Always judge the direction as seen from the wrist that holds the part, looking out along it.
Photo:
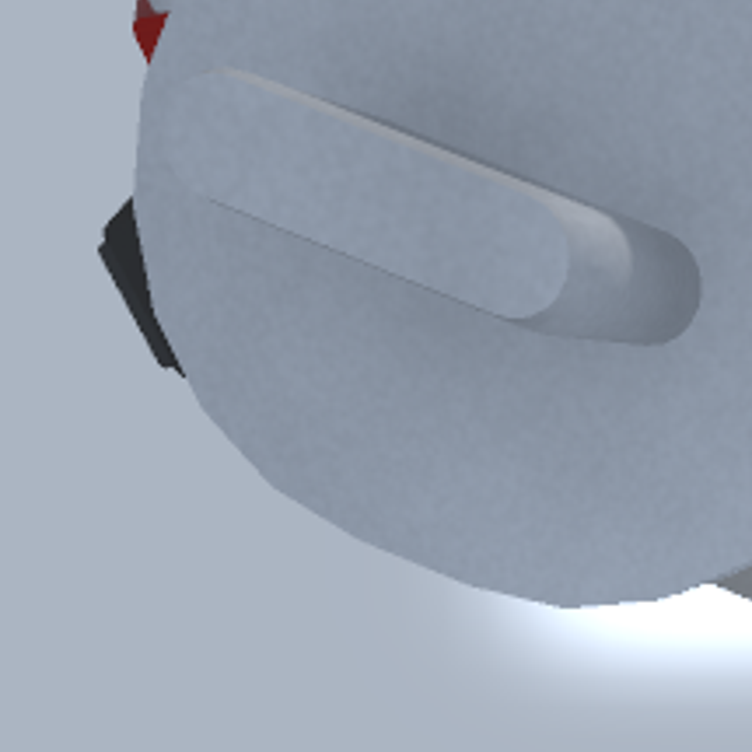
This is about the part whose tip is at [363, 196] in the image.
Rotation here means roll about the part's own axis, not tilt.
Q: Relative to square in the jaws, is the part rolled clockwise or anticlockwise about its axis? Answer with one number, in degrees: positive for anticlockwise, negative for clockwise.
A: 27.0
